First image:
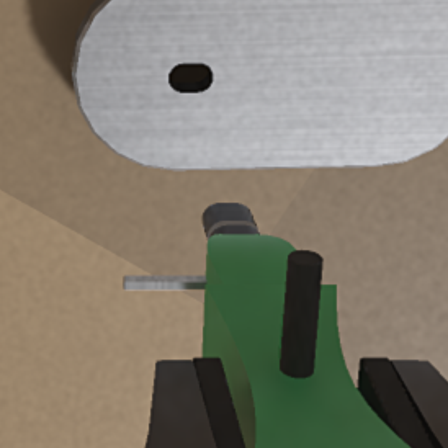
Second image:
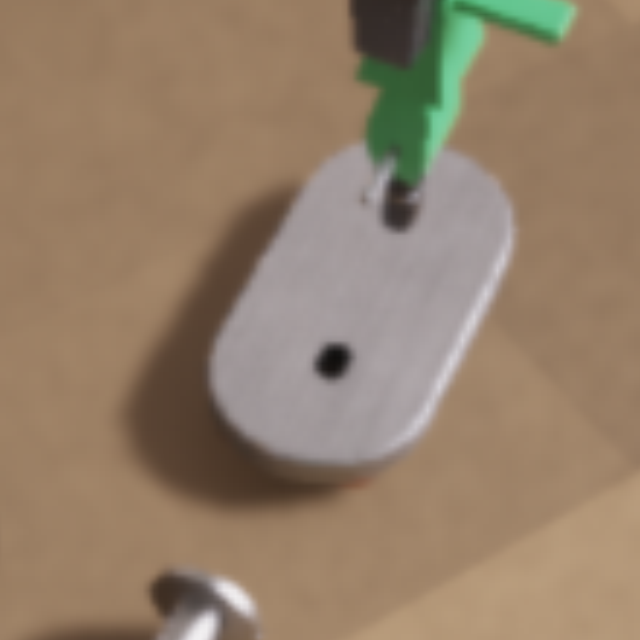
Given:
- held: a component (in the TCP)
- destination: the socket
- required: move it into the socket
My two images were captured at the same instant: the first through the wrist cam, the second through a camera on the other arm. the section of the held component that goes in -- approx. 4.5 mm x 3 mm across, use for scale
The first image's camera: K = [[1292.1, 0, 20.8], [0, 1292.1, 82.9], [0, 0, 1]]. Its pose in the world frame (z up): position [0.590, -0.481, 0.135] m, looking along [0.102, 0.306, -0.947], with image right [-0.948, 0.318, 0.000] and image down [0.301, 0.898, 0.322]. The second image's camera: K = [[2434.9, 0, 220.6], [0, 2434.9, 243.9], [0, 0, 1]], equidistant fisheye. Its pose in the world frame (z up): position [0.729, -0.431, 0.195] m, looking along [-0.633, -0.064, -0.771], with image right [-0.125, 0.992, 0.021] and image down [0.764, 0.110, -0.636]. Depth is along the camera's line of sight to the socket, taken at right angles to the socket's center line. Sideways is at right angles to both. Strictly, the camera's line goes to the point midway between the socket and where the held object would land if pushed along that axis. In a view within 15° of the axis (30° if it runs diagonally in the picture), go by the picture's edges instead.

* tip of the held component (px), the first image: (226, 217)
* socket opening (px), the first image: (190, 78)
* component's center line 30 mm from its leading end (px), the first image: (294, 407)
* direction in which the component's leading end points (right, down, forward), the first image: [0.00, -0.32, 0.95]
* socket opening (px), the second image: (333, 361)
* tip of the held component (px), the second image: (400, 214)
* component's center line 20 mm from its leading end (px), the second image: (419, 59)
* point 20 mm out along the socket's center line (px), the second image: (346, 229)
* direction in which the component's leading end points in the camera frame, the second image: [-0.02, 0.64, 0.77]
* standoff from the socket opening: 24 mm
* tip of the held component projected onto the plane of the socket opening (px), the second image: (381, 376)
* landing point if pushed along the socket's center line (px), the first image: (192, 121)
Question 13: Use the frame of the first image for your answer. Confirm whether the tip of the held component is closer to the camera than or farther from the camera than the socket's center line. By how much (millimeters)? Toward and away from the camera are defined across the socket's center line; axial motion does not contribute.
farther, 5 mm
